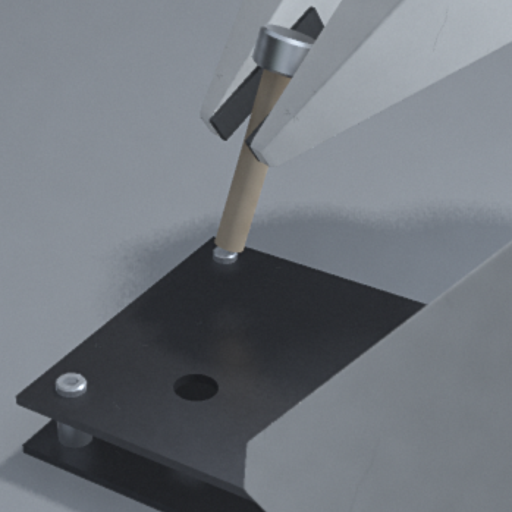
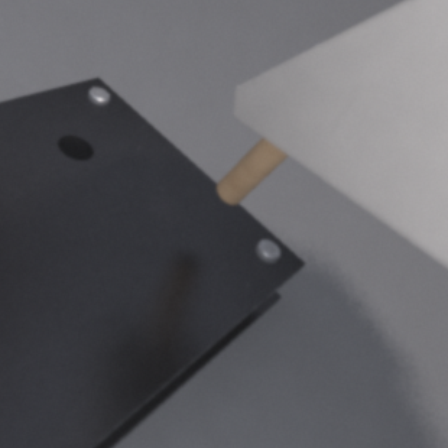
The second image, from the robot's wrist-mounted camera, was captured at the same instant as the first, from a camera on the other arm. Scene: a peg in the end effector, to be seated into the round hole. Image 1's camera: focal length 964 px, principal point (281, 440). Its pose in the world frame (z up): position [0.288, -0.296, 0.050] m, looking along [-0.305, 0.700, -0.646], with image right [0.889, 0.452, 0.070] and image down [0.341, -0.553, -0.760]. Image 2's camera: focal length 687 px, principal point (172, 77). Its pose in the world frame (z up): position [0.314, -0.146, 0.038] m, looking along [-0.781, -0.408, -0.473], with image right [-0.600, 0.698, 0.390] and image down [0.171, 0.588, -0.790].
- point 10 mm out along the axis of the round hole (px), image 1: (196, 329)
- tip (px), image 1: (228, 245)
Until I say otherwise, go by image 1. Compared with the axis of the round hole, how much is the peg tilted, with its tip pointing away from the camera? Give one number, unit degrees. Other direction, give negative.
-8
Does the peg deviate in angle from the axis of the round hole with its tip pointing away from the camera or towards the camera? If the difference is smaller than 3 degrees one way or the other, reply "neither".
towards
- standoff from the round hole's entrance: 8.6 mm
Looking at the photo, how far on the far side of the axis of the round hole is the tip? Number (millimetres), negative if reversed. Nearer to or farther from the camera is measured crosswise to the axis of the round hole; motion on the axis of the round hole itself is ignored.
26.4
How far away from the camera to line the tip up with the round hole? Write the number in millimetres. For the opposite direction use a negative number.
-26.4
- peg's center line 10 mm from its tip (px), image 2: (261, 160)
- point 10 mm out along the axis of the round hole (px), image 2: (95, 103)
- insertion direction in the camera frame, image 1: [-0.07, 0.76, 0.65]
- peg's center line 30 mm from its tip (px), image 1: (284, 56)
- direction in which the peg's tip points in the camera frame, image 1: [-0.30, 0.81, 0.51]
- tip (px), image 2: (229, 191)
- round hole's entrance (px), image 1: (195, 387)
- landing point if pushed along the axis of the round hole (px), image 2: (208, 227)
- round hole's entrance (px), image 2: (75, 147)
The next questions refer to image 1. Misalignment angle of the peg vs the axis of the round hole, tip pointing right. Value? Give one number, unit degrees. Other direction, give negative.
-14
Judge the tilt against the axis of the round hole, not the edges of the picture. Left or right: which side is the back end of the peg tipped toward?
Right
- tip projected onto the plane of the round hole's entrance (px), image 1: (227, 291)
